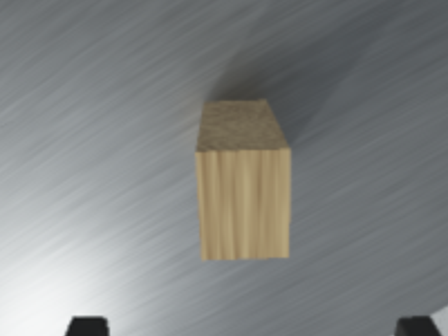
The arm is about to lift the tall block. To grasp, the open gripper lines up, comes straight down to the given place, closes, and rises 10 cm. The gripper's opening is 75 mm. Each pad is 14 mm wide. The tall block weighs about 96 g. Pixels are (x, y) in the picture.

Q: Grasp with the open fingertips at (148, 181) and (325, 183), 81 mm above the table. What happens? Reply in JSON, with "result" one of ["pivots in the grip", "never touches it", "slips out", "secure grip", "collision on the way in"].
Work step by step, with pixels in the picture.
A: Way in: clear.
The fingers overlap it by 24 mm from their tips.
Width at the pads: 35 mm
Once gripped, the pads press on it head-on.
Weight: about 96 g
Center of mass: (239, 166), 2 mm horizontally from the middle of where it's gripped
The pads can hold that.
Answer: {"result": "secure grip"}
